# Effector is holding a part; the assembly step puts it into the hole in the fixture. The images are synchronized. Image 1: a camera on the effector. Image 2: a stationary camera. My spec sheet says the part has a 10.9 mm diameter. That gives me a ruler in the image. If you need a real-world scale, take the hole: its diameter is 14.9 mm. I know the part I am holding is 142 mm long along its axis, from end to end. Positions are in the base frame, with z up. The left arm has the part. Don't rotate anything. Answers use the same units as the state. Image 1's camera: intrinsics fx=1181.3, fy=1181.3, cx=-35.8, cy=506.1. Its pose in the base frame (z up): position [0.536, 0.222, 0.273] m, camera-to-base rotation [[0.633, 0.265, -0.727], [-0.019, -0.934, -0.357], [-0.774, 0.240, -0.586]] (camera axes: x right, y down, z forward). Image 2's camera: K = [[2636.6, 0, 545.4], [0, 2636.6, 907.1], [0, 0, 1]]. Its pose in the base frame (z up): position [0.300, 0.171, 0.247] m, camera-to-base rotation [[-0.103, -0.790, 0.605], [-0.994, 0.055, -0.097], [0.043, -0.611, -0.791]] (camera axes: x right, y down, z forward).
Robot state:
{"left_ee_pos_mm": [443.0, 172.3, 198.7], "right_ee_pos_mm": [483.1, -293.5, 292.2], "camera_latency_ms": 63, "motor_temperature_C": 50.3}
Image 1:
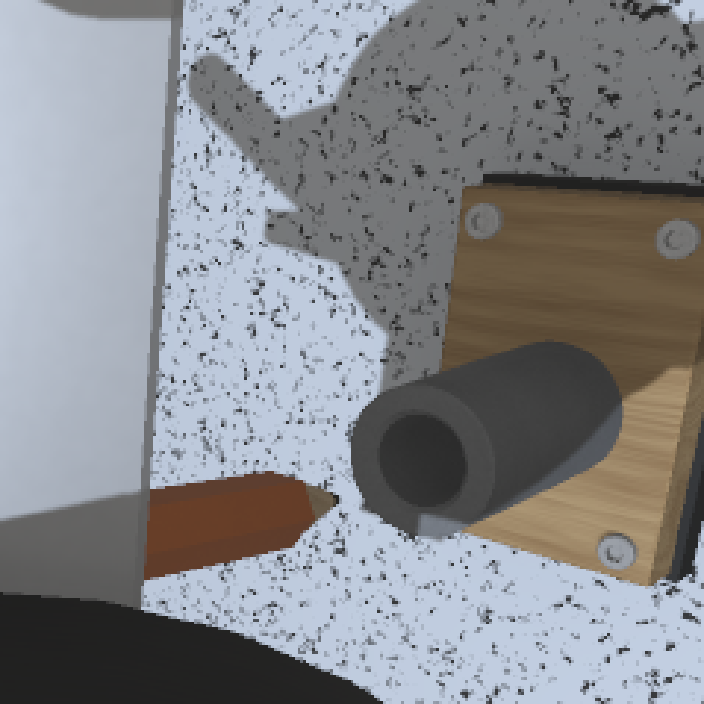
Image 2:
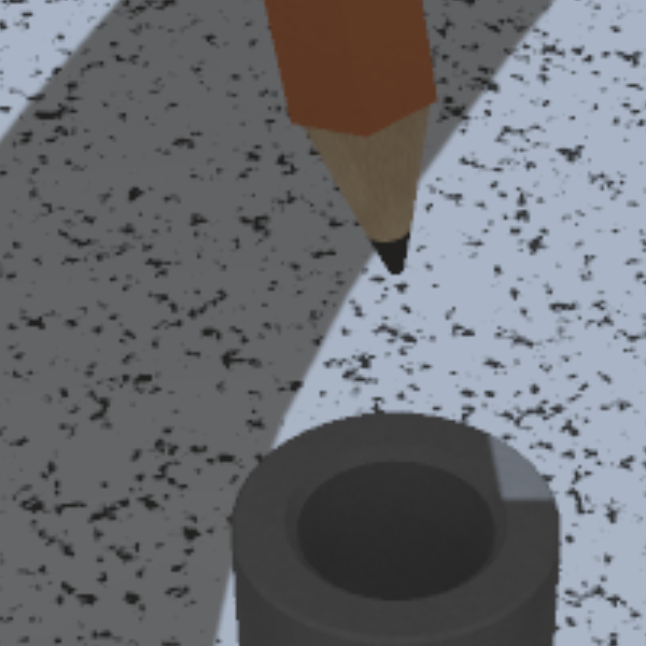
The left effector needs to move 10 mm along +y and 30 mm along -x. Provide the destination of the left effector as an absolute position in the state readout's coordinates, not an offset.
[413.0, 182.3, 198.7]

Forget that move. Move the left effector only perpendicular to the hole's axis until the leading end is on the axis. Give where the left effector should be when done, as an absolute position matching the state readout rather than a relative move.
[442.1, 172.4, 198.7]
